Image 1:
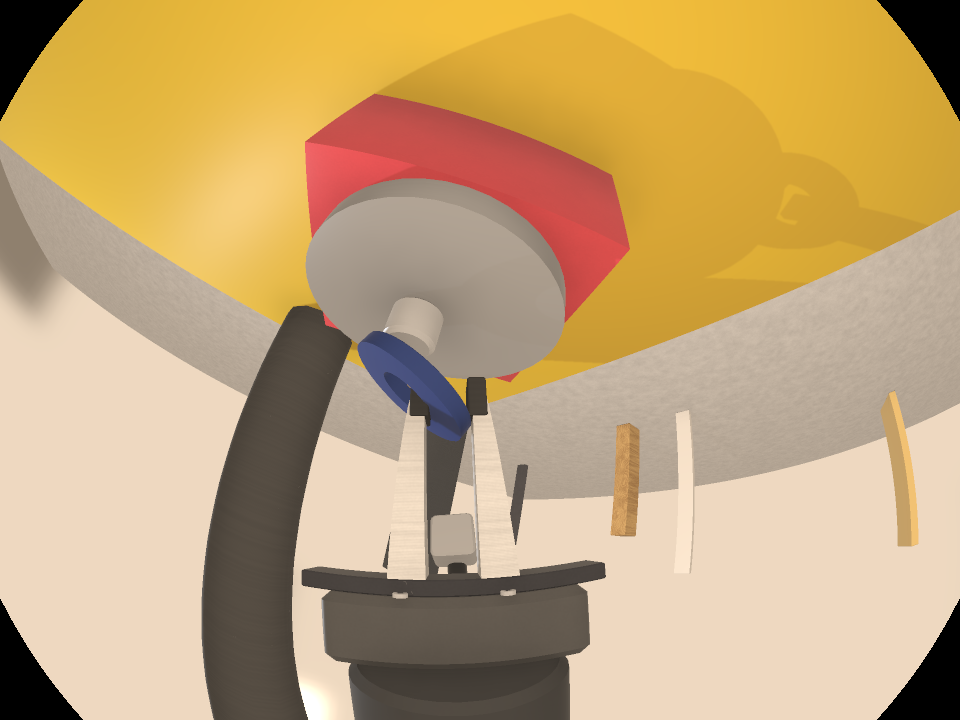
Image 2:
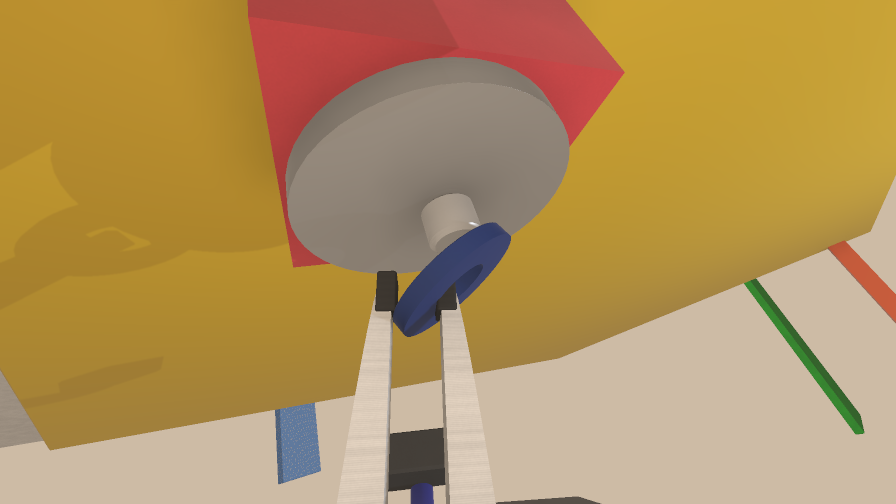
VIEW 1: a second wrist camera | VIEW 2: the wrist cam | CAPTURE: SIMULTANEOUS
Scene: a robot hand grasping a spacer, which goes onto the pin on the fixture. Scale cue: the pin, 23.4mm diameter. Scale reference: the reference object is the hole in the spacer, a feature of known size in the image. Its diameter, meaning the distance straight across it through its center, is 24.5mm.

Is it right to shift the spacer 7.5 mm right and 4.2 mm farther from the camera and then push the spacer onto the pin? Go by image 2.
Not yet. Swing the spacer's back end 25.2° left and 7.3° closer to the camera, pivoting on its leading end. Then make that move, and guide it straight on.
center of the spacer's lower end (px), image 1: [417, 383]
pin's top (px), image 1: [407, 345]
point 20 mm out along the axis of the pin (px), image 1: [392, 388]
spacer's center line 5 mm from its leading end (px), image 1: [408, 392]
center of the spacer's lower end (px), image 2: [448, 275]
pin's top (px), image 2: [457, 242]
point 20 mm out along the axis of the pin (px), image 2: [472, 285]
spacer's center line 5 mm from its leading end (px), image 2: [457, 284]
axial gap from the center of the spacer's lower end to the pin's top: 14.7 mm
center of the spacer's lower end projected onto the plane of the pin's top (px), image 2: [438, 243]
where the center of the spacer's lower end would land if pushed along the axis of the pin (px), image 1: [426, 352]
